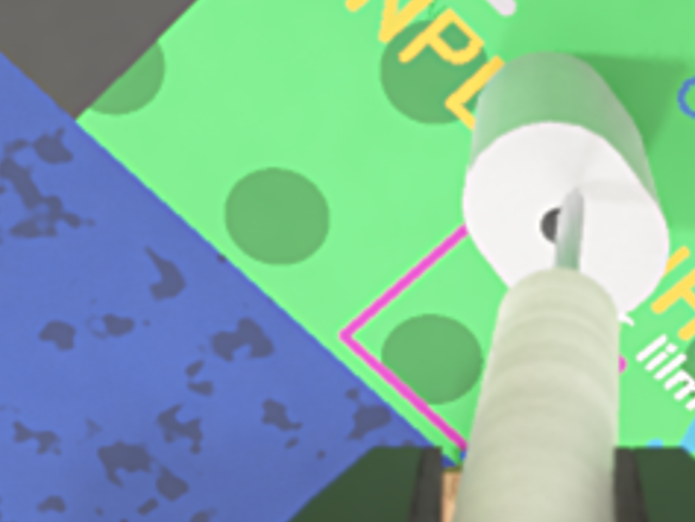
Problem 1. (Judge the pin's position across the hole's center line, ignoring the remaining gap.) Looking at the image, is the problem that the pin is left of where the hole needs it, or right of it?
It's right of it.
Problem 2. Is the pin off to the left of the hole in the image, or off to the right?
It's off to the right.
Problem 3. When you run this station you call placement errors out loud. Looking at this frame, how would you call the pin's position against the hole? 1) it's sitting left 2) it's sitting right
2
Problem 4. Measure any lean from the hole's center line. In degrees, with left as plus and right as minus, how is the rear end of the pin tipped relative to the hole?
+5°
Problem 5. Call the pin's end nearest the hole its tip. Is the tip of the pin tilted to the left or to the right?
The tip is tilted to the right.
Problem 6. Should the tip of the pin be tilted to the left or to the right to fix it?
The tip should be tilted to the left.
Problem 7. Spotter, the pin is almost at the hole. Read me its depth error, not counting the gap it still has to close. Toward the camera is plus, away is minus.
+4.8 mm
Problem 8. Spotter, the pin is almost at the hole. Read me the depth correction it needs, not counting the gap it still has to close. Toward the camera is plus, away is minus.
-4.8 mm
